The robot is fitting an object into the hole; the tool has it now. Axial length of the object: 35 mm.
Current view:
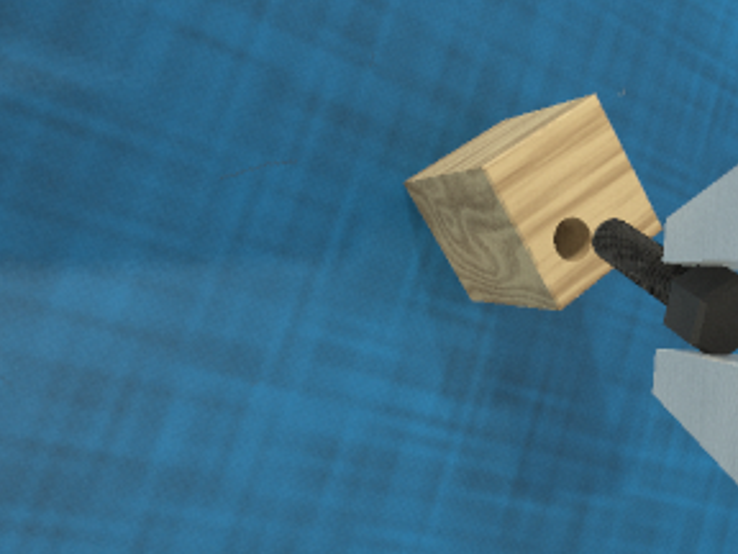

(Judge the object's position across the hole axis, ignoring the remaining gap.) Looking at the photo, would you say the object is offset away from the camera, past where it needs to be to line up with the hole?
No
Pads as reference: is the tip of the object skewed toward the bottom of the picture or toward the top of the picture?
up
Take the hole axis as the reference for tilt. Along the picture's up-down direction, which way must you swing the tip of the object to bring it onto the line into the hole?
Downward
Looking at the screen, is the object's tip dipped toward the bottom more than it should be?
No
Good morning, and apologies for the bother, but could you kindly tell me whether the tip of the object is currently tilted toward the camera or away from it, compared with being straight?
Away
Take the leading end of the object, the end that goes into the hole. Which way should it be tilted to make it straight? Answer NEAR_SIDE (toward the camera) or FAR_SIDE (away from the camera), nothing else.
NEAR_SIDE
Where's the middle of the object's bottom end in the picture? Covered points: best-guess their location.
[609, 237]
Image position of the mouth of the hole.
[572, 239]
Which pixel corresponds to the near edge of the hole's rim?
[553, 240]
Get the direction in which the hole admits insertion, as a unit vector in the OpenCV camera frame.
[-0.52, 0.02, 0.86]
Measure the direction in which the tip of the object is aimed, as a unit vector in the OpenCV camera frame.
[-0.46, -0.34, 0.82]
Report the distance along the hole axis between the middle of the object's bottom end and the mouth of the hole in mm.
14.9 mm
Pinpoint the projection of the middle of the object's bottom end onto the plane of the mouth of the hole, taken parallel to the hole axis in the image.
[566, 238]
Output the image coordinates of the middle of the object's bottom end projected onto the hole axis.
[616, 238]
